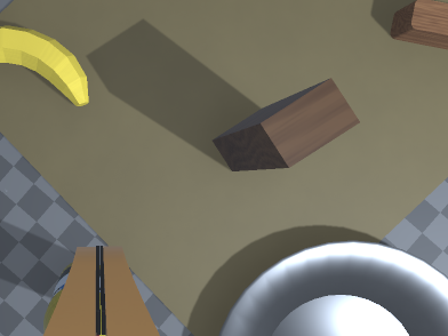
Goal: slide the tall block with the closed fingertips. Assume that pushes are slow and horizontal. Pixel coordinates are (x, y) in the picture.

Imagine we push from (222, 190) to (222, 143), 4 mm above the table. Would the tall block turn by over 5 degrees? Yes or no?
Yes
